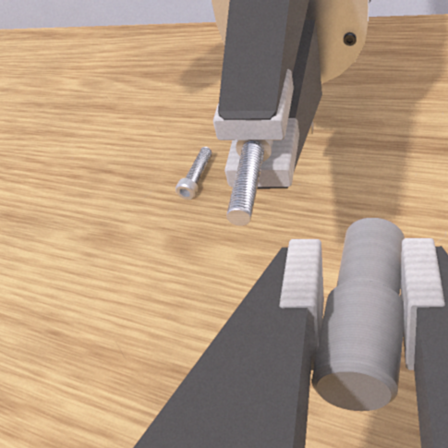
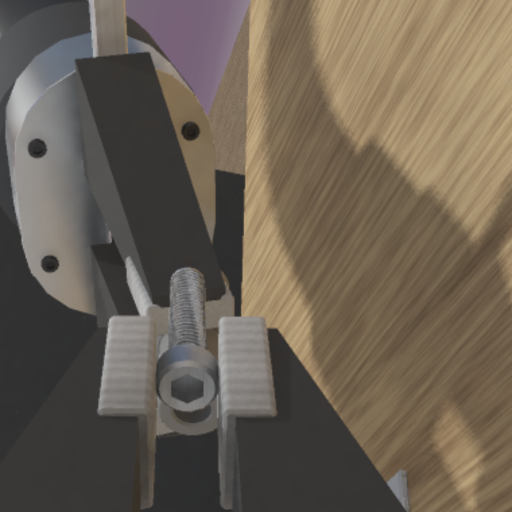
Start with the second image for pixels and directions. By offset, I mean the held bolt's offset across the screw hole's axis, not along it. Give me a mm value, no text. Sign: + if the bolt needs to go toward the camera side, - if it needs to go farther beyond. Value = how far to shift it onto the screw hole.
-32.9
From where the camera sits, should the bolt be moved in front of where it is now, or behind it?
behind
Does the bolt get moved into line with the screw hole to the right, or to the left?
right
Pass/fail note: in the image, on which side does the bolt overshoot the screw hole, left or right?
Left
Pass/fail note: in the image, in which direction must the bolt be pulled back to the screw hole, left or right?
Right
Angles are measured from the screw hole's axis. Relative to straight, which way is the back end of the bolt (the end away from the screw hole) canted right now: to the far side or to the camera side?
Camera side
